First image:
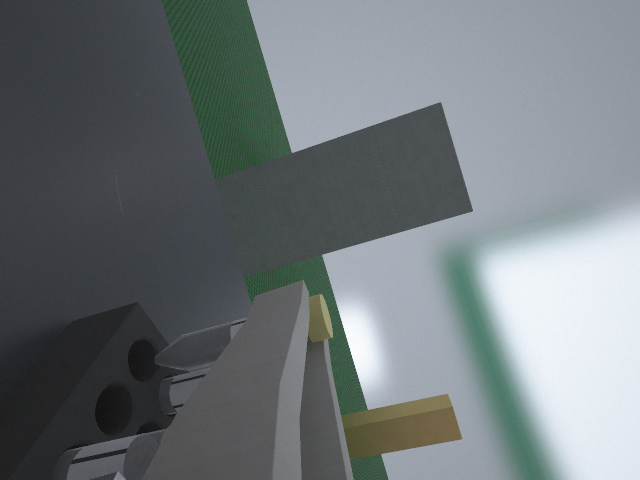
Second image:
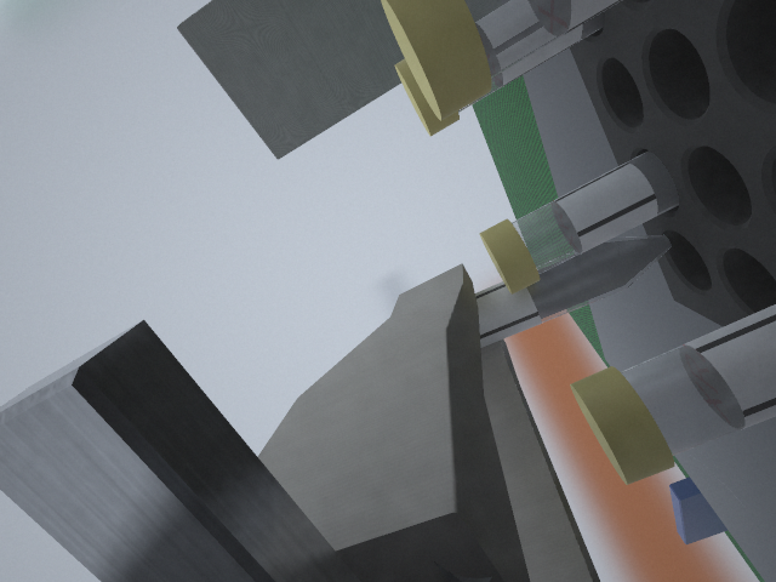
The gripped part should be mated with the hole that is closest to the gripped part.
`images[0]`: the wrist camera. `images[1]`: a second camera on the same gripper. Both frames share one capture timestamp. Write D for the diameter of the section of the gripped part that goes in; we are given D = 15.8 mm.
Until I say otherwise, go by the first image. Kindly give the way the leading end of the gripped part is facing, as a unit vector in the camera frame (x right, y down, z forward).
[-0.96, 0.27, 0.11]

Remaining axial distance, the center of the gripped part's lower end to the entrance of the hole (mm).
0.2 mm

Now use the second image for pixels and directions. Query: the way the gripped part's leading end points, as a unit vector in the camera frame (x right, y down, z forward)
[0.88, -0.41, -0.24]

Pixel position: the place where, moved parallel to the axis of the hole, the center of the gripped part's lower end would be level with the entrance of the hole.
[667, 240]

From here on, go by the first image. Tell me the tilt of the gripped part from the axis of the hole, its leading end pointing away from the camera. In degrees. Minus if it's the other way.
-4

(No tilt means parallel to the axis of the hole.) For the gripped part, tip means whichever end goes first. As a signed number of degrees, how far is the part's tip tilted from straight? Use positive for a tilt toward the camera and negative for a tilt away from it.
+4°

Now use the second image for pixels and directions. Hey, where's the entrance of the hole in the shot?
[685, 262]

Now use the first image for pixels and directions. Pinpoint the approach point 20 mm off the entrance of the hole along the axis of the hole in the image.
[185, 349]

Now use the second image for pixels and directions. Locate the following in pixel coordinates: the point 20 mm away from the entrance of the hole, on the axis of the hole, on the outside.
[612, 296]

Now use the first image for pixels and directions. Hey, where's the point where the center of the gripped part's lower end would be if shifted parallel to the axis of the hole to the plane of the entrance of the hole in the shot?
[156, 360]

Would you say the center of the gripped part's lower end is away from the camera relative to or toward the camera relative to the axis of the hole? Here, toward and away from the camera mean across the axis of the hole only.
Away

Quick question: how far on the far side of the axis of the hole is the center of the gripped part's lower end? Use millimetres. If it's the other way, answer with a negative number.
7.2

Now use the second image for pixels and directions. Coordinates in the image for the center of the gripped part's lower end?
[667, 241]

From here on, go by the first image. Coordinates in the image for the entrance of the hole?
[145, 359]

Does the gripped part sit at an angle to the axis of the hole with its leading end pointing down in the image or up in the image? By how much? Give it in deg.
0 degrees

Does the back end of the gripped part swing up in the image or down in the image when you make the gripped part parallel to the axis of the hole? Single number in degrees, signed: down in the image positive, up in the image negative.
0

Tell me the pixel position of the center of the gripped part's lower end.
[157, 360]

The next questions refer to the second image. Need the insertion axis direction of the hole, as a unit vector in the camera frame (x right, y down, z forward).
[0.87, -0.46, -0.19]

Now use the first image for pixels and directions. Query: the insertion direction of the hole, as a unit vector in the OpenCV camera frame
[-0.94, 0.28, 0.17]
